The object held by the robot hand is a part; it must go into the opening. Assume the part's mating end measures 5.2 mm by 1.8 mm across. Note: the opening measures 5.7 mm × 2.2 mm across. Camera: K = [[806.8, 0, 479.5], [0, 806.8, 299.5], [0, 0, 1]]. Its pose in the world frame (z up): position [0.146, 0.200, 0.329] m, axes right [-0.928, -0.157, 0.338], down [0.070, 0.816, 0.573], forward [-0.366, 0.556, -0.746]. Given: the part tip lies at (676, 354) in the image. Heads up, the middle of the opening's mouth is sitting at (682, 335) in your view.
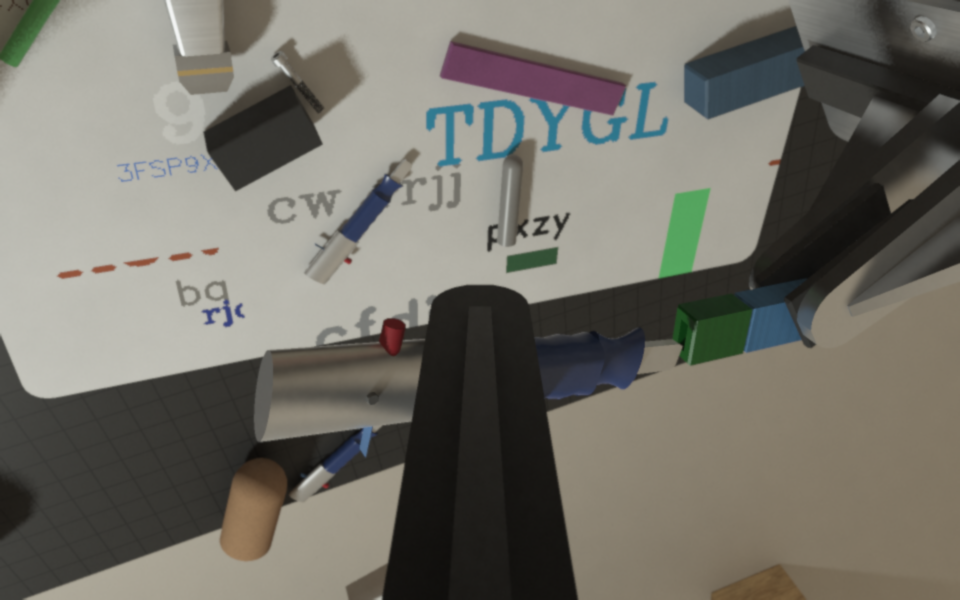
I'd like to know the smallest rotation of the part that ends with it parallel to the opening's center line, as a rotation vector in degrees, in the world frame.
[-1, 8, 15]
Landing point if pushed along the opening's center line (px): (697, 349)
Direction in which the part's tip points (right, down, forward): [0.83, -0.03, 0.56]
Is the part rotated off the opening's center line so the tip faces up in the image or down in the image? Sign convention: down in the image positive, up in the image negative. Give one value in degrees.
+5
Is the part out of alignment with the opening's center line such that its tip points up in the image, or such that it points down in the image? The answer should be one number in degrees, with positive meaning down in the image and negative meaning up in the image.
+5
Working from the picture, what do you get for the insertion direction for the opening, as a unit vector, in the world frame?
[-0.99, -0.11, -0.02]
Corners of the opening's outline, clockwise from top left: (681, 319), (688, 325), (683, 351), (677, 345)
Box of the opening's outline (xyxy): [677, 319, 688, 351]
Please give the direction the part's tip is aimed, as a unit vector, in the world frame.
[-0.98, 0.15, -0.15]
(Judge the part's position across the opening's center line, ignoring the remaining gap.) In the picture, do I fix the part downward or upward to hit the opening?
Fix it upward in the picture.
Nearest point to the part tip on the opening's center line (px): (661, 340)
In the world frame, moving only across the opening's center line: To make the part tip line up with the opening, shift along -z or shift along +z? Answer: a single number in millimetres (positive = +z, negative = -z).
-4.8
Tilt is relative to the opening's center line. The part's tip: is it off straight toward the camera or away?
Away, by 16°.
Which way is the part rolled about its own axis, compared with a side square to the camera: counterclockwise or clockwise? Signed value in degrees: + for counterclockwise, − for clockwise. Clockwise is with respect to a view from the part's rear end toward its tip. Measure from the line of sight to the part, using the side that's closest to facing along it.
-35
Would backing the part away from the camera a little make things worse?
No
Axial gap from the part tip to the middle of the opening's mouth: 4.5 mm
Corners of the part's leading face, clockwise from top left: (677, 342), (682, 346), (675, 365), (670, 361)
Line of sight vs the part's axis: 43°
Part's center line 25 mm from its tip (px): (566, 365)
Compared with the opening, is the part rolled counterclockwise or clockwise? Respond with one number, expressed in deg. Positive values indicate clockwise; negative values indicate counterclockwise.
0
